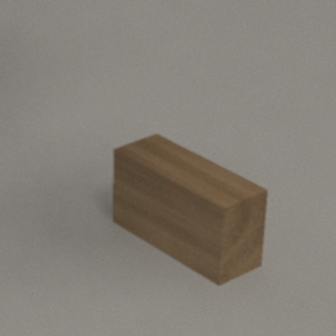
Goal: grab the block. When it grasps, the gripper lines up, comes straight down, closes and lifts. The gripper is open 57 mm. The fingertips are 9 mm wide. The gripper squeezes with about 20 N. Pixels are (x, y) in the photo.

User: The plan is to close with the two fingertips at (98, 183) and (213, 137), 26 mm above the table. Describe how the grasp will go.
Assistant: It's held firmly, and lifts cleanly.
